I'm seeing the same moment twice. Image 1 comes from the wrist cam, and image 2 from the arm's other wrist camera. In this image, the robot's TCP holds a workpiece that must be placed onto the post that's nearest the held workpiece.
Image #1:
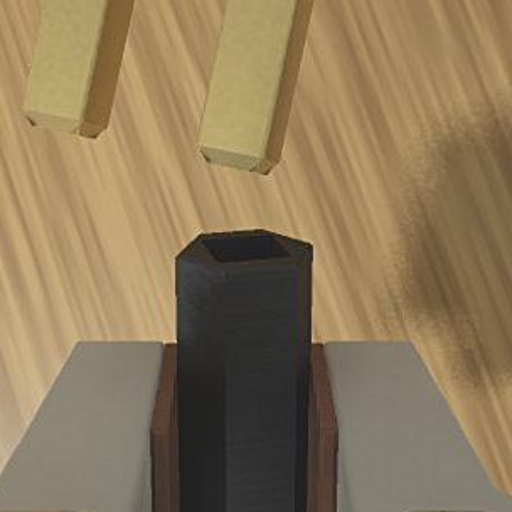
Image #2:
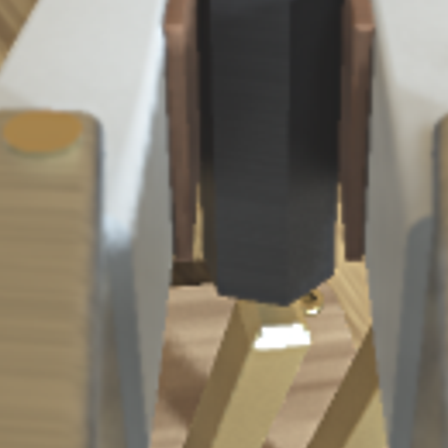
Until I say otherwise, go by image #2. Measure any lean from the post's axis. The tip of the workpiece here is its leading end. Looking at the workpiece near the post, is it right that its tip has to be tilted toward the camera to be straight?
No
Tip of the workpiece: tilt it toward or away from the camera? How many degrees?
Away, 11°
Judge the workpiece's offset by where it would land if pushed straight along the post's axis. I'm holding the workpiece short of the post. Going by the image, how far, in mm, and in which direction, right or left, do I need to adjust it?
2 mm, right
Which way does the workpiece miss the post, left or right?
left
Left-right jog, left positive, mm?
-2 mm
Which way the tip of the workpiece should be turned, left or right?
It should be turned to the left.
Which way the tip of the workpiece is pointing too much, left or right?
It points too much to the right.
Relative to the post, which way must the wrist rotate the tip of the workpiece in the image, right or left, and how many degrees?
Left, 15 degrees
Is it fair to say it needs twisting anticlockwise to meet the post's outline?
Yes
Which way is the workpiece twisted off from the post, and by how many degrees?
Clockwise, 31°
